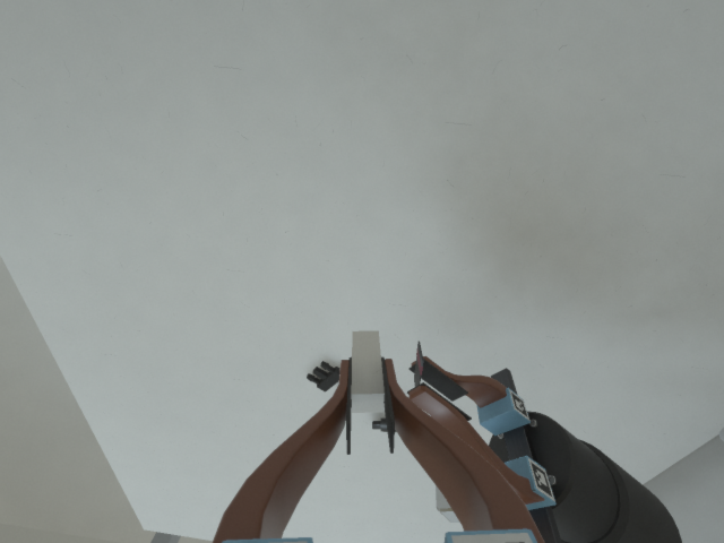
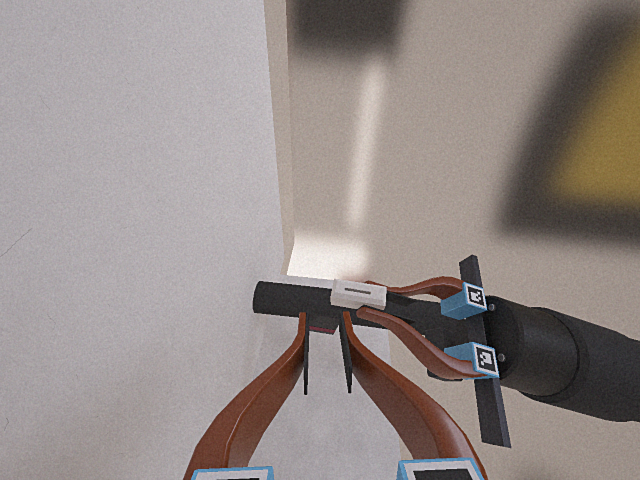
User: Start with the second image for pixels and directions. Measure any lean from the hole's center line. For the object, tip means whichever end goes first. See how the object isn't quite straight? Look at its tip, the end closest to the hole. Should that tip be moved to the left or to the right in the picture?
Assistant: Right

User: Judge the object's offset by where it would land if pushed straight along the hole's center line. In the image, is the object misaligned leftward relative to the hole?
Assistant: Yes

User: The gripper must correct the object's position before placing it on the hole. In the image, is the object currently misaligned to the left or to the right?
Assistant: To the left

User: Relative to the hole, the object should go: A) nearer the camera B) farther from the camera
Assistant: B

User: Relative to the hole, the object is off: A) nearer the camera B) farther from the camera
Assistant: A

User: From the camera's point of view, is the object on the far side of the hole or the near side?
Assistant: The near side

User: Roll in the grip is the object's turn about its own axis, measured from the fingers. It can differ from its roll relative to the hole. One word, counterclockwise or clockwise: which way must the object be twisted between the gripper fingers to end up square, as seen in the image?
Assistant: counterclockwise

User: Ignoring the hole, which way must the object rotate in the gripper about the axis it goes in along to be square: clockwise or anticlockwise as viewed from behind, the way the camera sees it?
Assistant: anticlockwise

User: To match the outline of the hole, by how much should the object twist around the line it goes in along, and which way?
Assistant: Clockwise, 4°.

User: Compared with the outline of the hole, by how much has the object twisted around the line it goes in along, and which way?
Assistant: Anticlockwise, 4°.

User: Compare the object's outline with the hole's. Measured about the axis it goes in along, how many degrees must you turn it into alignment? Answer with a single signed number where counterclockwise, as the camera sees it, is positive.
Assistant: -4 degrees
